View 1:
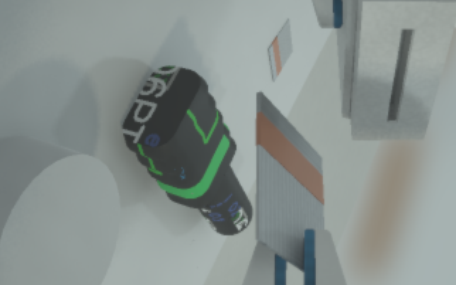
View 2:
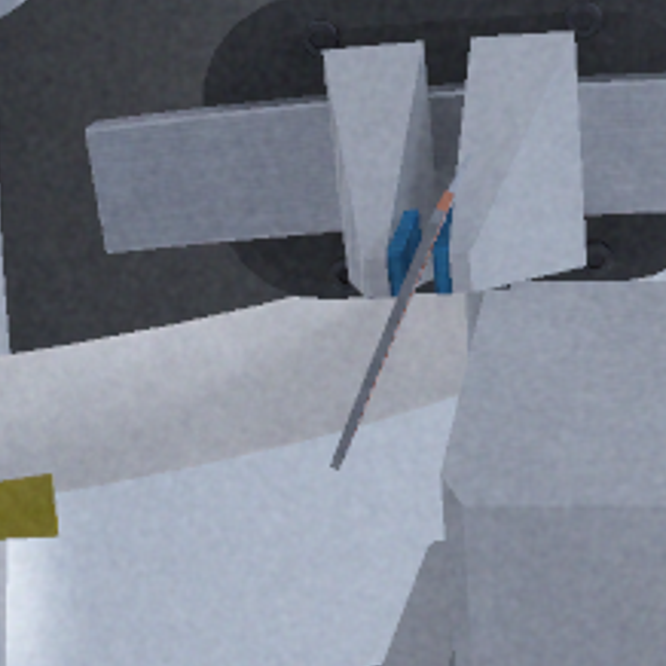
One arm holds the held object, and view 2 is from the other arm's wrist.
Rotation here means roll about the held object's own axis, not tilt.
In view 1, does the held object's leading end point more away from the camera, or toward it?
away
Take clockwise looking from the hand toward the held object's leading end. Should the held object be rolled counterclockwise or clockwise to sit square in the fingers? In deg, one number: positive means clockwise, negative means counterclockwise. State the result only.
27
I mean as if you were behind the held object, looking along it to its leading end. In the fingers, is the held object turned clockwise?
no
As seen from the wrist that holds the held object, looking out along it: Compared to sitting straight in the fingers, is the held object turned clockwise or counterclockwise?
counterclockwise
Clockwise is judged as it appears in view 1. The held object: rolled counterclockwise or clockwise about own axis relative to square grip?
counterclockwise
